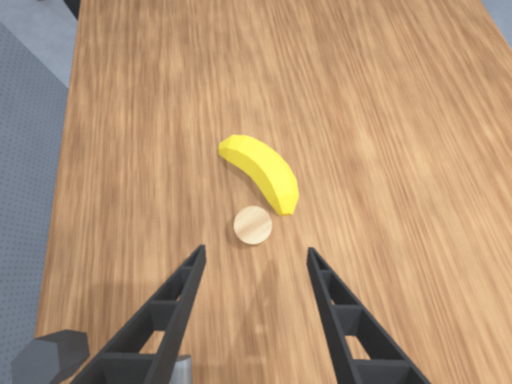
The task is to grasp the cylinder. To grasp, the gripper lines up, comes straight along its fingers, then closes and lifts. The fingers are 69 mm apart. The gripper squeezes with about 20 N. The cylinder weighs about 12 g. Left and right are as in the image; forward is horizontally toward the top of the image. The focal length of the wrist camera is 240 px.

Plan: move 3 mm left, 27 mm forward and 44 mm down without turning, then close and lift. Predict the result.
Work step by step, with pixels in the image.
Open fingertips: (214, 226) and (291, 227)
Their height above the table: 12 mm
Way in: clear.
The fingers overlap it by 21 mm from their tips.
Width at the pads: 31 mm
Once gripped, the pads press on it head-on.
Weight: about 12 g
Center of mass: (253, 227)
The pads can hold that.
Answer: It's held firmly, and lifts cleanly.

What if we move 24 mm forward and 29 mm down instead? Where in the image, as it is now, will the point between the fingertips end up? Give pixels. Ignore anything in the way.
(256, 227)

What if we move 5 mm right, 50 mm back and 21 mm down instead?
(263, 330)

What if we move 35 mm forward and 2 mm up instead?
(256, 204)

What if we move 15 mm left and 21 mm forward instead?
(234, 224)
